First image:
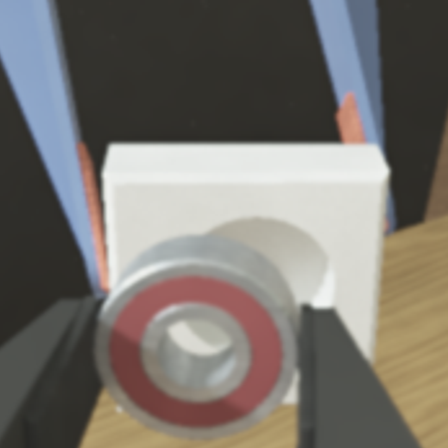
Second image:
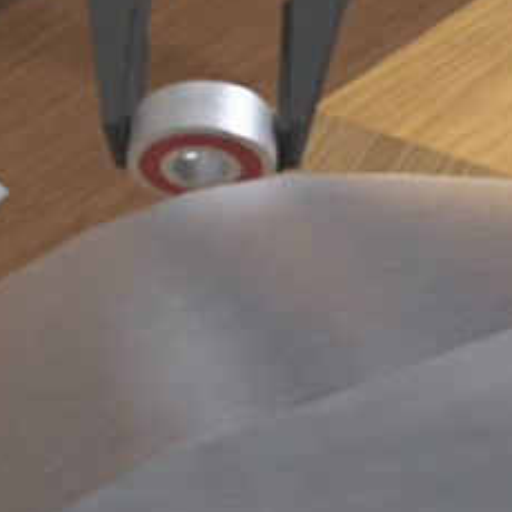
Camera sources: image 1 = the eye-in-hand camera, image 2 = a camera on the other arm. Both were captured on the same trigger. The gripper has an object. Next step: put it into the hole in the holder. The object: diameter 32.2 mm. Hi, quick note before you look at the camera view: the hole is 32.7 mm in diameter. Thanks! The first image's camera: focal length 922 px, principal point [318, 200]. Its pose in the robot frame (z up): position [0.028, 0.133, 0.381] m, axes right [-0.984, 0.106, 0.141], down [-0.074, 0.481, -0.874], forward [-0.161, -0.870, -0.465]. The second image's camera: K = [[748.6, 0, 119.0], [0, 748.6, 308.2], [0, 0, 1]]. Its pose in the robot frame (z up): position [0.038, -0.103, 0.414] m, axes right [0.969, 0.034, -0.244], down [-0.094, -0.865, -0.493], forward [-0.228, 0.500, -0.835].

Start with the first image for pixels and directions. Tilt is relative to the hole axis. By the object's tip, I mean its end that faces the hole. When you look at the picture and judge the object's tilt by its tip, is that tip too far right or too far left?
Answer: The tip is too far right.
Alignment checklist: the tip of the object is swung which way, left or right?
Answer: right
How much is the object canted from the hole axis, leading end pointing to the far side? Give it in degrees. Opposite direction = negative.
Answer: +5
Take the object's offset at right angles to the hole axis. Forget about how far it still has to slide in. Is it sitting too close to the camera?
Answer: Yes
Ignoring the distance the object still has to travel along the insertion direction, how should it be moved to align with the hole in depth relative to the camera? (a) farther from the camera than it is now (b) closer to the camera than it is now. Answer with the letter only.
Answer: a
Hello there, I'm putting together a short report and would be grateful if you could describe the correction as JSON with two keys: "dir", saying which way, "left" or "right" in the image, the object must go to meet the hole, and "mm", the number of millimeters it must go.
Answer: {"dir": "right", "mm": 10}
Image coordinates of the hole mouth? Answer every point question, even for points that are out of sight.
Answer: [254, 288]
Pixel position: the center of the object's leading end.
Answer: [203, 322]
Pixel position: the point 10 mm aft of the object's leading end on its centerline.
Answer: [196, 351]
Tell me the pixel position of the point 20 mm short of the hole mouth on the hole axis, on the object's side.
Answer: [260, 342]
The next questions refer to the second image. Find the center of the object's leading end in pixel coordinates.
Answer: [200, 168]
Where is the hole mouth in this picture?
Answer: [159, 316]
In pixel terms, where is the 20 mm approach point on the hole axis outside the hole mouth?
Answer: [158, 236]
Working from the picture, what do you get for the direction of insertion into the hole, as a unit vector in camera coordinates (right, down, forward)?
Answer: [-0.01, 0.90, -0.43]
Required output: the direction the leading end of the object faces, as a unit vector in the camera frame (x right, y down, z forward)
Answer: [-0.11, 0.93, -0.35]
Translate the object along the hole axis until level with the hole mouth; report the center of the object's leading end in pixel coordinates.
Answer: [205, 290]
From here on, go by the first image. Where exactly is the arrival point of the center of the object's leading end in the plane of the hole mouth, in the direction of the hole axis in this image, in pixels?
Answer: [202, 242]
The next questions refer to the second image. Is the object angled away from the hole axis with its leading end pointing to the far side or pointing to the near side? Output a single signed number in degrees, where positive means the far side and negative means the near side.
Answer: +5
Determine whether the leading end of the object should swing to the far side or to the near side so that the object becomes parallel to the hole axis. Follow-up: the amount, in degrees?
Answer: 5° to the near side
